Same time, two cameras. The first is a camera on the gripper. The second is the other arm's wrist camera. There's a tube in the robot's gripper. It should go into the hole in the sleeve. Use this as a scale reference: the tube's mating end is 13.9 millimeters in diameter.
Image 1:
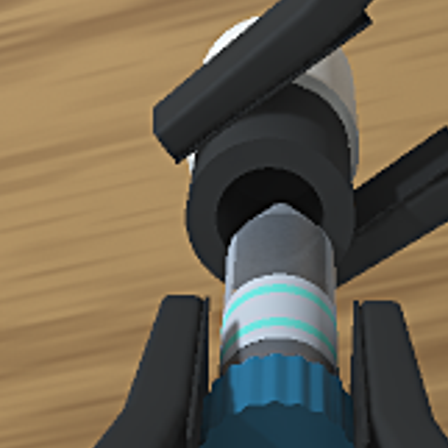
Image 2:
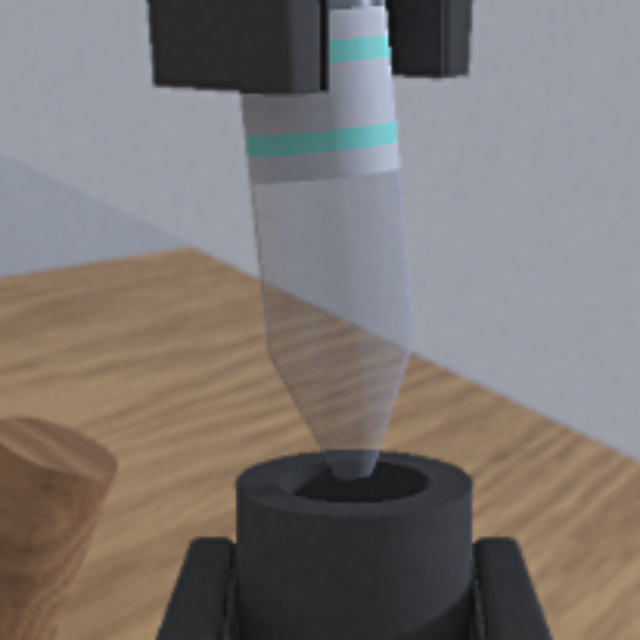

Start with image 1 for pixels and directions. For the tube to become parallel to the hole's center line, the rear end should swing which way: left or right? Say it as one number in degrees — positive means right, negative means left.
-0.4

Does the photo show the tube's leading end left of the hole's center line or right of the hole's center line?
right

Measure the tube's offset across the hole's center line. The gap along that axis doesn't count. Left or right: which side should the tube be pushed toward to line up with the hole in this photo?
left

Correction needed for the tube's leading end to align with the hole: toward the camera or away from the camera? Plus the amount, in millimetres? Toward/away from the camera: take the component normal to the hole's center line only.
1.1 mm away

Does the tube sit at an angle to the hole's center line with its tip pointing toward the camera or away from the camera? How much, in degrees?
6.6° toward

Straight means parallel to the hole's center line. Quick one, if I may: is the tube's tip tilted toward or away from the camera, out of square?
Toward
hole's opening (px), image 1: [270, 218]
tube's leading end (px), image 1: [281, 214]
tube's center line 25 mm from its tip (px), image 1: [279, 309]
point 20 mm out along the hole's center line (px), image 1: [267, 276]
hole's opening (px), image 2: [354, 481]
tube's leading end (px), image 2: [353, 475]
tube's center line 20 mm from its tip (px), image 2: [333, 266]
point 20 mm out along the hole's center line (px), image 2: [354, 276]
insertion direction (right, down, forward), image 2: [0.00, 0.94, 0.34]
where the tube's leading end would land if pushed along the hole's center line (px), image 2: [353, 486]
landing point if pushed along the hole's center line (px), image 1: [281, 211]

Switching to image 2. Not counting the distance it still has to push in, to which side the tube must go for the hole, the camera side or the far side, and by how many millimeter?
To the far side, 1.9 mm.

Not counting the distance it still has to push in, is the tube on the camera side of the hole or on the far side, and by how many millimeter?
On the camera side, 1.9 mm.
